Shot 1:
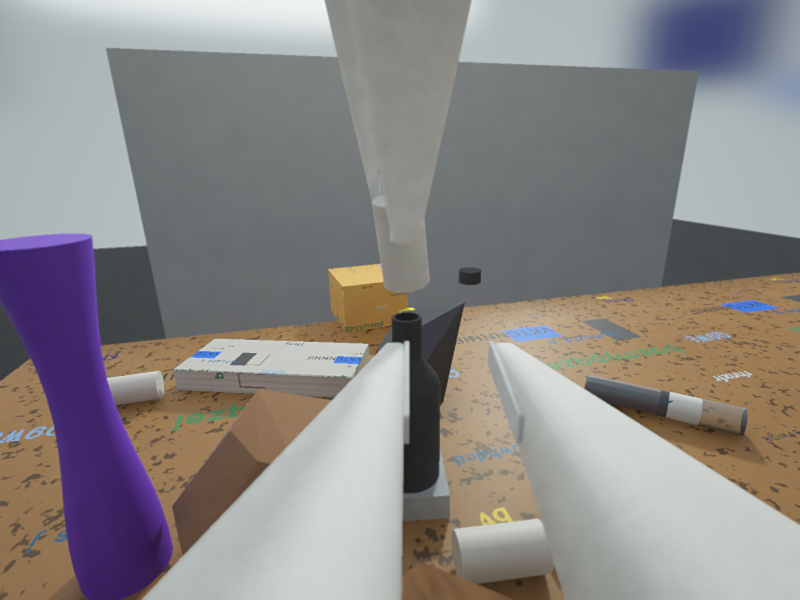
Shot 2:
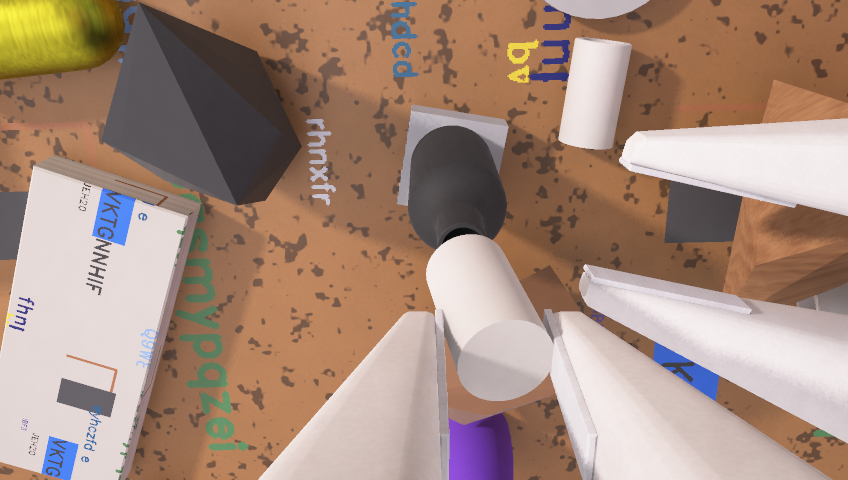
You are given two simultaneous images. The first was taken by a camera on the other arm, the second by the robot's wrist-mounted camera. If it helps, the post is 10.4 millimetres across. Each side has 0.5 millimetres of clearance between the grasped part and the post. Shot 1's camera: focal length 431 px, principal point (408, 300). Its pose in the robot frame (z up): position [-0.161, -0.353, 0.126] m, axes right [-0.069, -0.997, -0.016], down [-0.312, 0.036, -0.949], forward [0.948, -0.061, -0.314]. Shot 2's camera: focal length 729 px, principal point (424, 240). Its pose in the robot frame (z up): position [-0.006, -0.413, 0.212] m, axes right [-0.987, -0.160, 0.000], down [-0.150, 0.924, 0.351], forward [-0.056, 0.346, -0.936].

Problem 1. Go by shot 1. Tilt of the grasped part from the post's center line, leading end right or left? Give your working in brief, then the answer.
Leading end at (406, 282)
10 mm back along its center line: (403, 254)
If it were straight, that would be at (406, 252)
The difference has a component of 2.7 px left
At about 3.09 px/mm, that's 2.7 / 3.09 = 0.9 mm
Its tail end leans asin(0.9 / 10) = 5° that way, so its leading end points right
Final answer: Right

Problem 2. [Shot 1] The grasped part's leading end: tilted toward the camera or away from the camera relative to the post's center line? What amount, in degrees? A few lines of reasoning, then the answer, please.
If it were straight, the grasped part would be seen about 74° from end-on
It's seen about 63° from end-on
Its tail end leans 74 - 63 = 11° toward the camera, so its leading end points away from the camera
Final answer: Away, 11 degrees

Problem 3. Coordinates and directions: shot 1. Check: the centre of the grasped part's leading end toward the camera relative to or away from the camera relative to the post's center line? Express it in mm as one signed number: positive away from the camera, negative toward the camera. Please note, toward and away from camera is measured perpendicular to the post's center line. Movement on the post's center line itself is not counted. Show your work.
Shot 1: leading end at (406, 282), post at (406, 316)
Shot 2: leading end at (466, 270), post at (462, 247)
Let g be the gap along the axis, d the offset away from shot 1's camera, and s the offset to the right in shot 1
s ≈ 0.2 mm
In shot 1 it looks 11.5 mm out along the axis: 0.94 g + 0.35 d = 11.5
In shot 2 it looks 0.0 mm across the axis (right is positive): -0.93 d + 0.36 s = 0.0
Solving: g = 12.2 mm, d = 0.1 mm
Final answer: 0.1

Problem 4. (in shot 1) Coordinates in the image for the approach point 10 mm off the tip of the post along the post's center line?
(406, 288)

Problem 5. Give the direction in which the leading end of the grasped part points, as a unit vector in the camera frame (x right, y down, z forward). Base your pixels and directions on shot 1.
[0.10, 0.87, 0.49]

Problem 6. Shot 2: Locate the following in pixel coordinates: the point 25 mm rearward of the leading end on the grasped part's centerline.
(500, 349)

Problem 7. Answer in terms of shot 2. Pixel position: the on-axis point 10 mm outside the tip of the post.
(465, 266)

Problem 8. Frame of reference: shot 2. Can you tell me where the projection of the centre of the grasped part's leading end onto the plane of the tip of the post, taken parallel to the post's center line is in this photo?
(462, 246)

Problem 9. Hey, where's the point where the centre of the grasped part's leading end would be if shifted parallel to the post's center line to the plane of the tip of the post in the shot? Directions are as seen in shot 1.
(407, 316)
